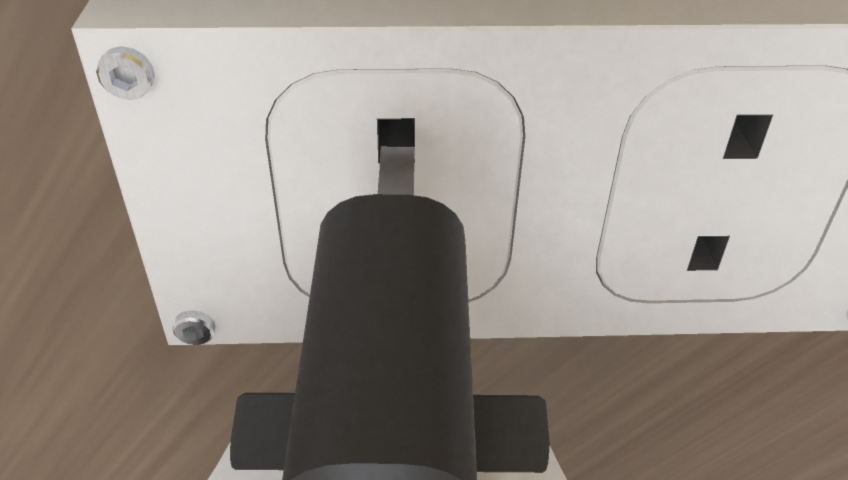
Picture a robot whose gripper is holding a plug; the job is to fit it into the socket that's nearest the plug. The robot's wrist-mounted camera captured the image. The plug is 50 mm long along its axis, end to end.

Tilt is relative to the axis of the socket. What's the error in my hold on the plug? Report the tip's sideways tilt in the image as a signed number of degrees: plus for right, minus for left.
2.5°
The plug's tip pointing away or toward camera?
toward
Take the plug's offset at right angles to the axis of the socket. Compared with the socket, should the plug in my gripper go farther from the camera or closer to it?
It should go farther from the camera.
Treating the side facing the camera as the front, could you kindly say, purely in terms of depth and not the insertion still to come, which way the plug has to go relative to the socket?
Toward the back
